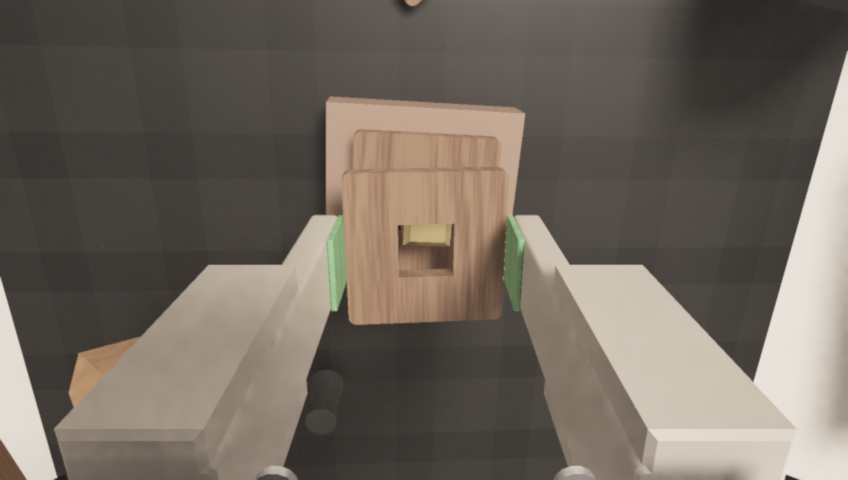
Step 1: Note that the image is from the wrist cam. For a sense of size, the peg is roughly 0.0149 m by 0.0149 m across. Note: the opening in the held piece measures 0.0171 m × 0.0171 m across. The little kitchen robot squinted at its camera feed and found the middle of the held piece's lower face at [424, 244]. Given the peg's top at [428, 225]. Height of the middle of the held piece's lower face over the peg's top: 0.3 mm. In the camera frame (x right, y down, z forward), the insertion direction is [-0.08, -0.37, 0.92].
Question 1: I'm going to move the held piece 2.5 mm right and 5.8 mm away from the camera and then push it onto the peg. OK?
No. That move goes the wrong way. Turn the held piece 4° clockwise, as seen from its back end. Shift the held piece 2.5 mm right and 5.8 mm toward the camera. Then push it straight on.
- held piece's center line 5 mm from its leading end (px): [425, 250]
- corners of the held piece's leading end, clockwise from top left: [341, 169], [505, 166], [497, 311], [350, 316]
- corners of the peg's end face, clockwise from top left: [411, 207], [447, 209], [444, 242], [409, 241]
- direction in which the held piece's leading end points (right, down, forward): [-0.08, -0.37, 0.92]
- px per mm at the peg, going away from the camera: 3.0
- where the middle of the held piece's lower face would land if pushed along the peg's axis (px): [424, 244]
